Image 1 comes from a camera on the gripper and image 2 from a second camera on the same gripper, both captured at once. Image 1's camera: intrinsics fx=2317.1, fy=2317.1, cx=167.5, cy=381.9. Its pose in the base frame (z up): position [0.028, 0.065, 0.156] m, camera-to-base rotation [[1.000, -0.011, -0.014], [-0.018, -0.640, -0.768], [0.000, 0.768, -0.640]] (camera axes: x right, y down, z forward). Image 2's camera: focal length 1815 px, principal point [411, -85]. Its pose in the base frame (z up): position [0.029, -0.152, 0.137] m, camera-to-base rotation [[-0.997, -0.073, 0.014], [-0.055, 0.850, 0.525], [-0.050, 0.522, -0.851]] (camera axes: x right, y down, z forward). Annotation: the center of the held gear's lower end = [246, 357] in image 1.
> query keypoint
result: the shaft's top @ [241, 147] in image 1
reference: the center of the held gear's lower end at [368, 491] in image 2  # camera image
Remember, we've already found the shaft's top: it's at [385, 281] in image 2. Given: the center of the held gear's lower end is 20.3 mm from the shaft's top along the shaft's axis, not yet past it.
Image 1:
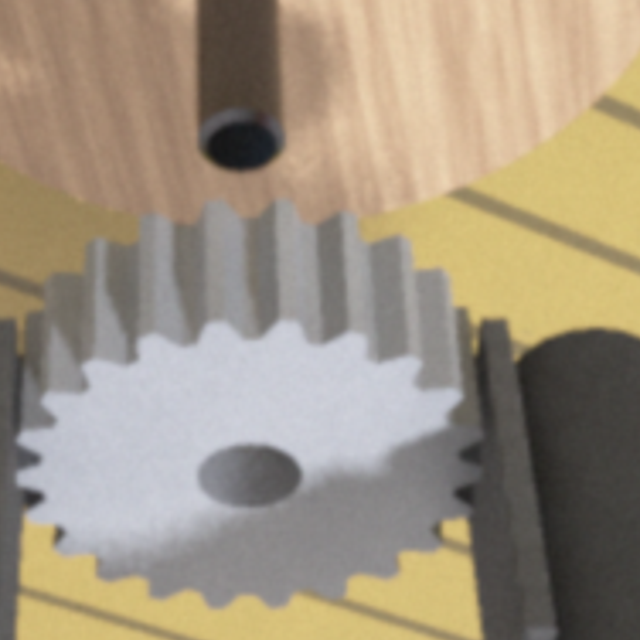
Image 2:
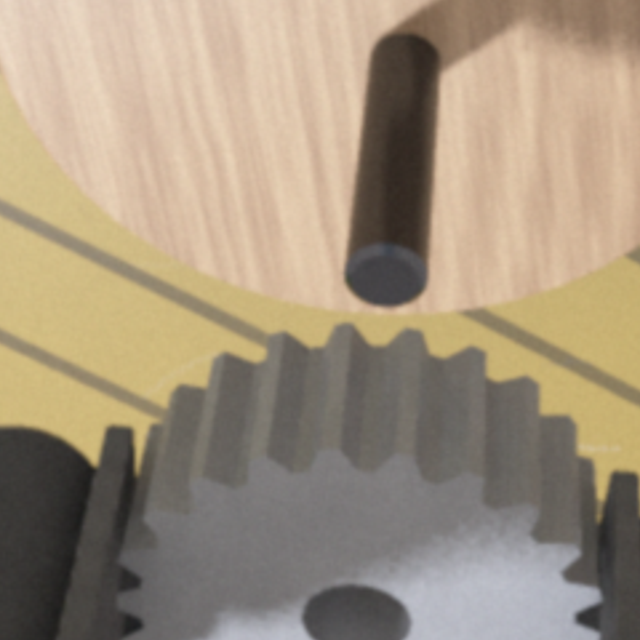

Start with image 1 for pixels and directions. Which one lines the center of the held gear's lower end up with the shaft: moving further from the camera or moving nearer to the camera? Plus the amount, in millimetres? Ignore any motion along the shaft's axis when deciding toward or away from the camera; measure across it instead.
0.0 mm
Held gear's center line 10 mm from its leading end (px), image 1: [249, 473]
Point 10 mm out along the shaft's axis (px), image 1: [244, 246]
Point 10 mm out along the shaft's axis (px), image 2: [376, 378]
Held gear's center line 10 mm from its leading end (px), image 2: [356, 617]
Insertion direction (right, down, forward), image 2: [0.05, -0.52, 0.85]
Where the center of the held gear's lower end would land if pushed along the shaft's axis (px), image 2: [386, 281]
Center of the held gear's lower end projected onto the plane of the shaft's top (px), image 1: [240, 147]
